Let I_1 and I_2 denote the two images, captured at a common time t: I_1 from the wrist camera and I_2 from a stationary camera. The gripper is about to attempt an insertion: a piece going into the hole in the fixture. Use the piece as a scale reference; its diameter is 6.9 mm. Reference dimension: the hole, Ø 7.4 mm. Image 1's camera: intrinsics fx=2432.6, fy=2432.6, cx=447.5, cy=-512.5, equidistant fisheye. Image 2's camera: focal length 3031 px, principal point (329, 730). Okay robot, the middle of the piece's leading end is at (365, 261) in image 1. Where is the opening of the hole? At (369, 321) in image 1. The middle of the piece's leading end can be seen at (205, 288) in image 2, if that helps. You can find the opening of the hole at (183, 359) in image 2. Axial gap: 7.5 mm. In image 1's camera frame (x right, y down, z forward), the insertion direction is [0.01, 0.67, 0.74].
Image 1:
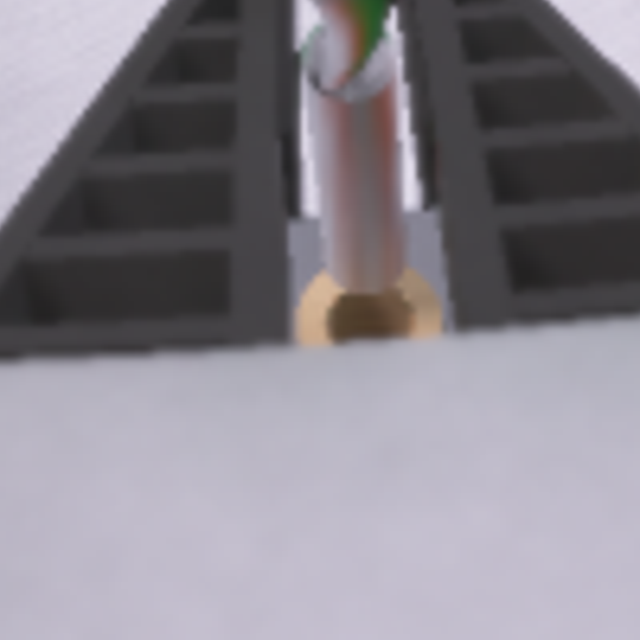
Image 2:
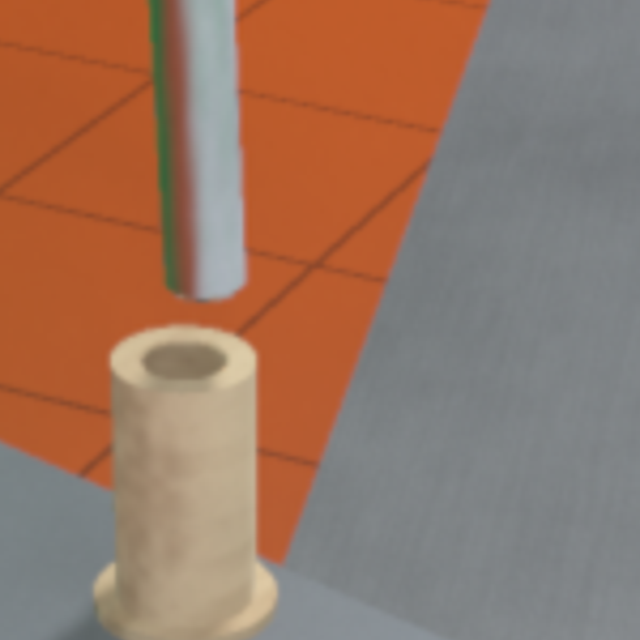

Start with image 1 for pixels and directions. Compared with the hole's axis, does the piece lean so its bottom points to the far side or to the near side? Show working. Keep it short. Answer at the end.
Bottom at (365, 261)
30 mm back along its center line: (353, 113)
If it were straight, that would be at (349, 96)
The difference has a component of 17.7 px to the near side
At about 11.93 px/mm, that's 17.7 / 11.93 = 1.5 mm
Its back end leans asin(1.5 / 30) = 3° that way, so its bottom points to the far side
=> far side
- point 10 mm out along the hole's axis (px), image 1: (365, 275)
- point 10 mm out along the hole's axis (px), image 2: (183, 253)
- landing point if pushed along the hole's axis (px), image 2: (205, 368)
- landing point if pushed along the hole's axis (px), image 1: (369, 295)
